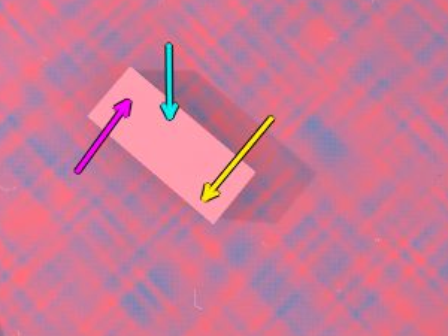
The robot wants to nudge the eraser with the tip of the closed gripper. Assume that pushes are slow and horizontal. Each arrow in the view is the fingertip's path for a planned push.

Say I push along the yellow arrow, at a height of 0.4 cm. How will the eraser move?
It slides, and turns clockwise by about 35° (seen from above).
